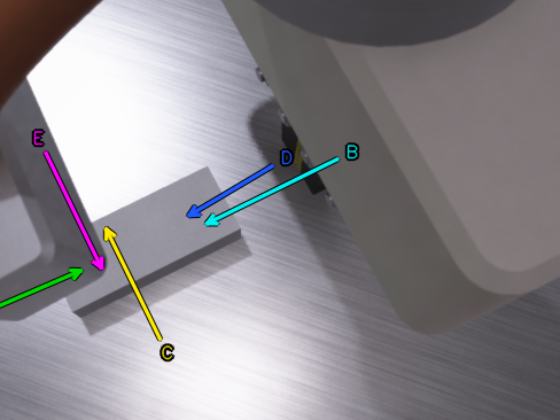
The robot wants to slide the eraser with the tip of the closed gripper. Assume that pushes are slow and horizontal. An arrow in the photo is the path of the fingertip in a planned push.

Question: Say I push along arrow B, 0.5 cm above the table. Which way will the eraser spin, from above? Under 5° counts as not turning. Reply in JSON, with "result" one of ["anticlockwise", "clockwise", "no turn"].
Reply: {"result": "no turn"}
